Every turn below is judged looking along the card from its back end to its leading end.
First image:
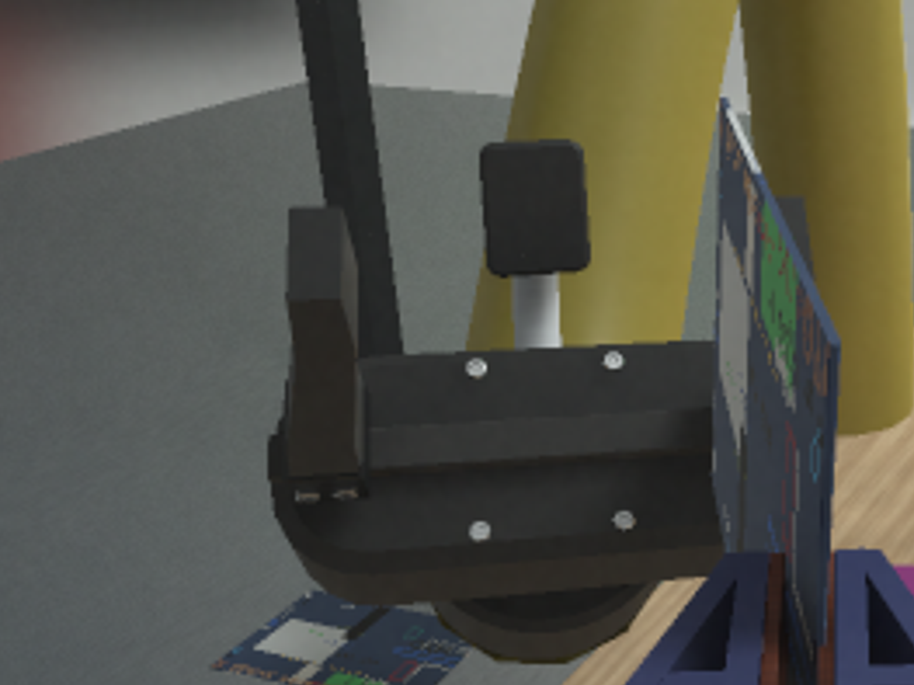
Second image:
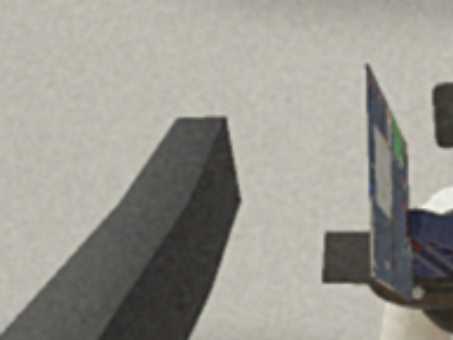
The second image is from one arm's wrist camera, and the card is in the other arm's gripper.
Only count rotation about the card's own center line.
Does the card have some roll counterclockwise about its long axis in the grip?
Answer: No
